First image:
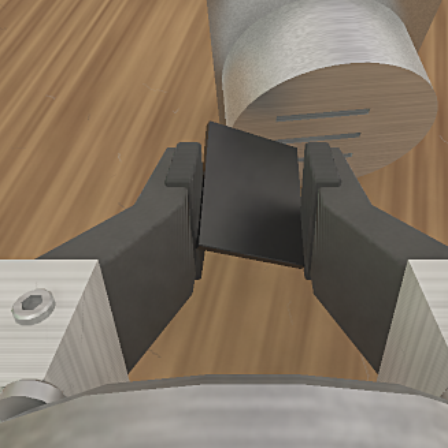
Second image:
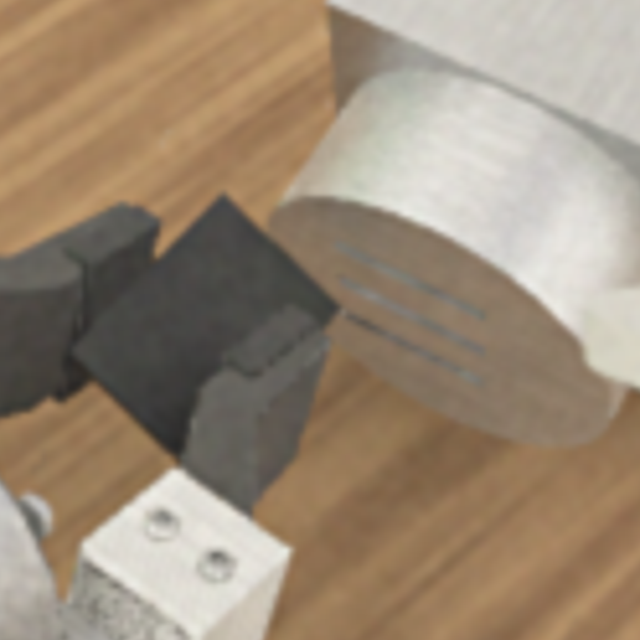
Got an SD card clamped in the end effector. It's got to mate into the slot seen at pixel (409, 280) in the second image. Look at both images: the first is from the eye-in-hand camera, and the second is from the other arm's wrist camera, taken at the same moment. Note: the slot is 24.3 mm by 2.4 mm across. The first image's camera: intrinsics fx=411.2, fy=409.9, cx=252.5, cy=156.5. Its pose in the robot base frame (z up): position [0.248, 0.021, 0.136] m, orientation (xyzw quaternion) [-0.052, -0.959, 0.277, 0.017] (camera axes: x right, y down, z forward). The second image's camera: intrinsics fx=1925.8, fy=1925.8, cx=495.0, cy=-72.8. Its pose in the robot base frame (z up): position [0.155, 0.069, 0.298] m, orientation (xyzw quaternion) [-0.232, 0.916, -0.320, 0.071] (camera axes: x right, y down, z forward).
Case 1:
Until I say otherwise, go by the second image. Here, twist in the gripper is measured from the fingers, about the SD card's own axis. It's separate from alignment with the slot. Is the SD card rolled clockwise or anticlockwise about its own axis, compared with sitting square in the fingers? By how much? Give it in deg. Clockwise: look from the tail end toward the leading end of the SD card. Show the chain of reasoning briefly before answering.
Across its leading end, its midline runs from (220, 192) to (341, 309)
Square in the fingers, that would run from (215, 208) to (348, 293)
So it's rolled about 26° clockwise
=> Clockwise, 26°

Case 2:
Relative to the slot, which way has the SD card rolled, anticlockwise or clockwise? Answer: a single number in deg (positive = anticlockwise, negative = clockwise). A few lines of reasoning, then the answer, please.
Across its leading end, its midline runs from (220, 192) to (341, 309)
Matched to the slot, that would run from (215, 208) to (348, 293)
So it's rolled about 26° clockwise
=> -26

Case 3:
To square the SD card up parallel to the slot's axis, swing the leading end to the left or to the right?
Left

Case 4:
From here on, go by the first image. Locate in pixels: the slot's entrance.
(323, 115)

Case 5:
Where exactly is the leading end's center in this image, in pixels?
(253, 136)

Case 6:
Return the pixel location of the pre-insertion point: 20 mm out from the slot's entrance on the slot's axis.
(340, 183)

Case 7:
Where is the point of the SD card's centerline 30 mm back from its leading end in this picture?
(253, 248)

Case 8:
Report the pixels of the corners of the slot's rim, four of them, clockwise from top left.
(276, 116), (370, 108), (368, 114), (276, 122)

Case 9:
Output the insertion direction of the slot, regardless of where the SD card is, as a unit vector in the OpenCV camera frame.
[-0.11, -0.84, 0.53]

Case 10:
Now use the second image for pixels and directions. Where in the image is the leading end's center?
(281, 250)

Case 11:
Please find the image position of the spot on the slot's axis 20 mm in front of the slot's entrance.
(337, 396)

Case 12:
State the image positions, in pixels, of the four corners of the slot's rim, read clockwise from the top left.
(335, 239), (485, 313), (485, 321), (336, 248)

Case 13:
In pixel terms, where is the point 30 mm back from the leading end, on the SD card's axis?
(140, 404)

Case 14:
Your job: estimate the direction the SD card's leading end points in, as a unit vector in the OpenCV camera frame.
[0.56, -0.59, 0.58]

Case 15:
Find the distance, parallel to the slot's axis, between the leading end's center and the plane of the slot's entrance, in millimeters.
4.6 mm

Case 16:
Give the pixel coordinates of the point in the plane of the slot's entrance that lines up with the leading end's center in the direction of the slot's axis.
(297, 225)

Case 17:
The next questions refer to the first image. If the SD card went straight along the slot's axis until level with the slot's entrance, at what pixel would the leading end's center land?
(251, 121)

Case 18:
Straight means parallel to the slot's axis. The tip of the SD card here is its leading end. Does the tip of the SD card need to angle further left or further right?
Further left

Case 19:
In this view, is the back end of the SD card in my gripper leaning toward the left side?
Yes
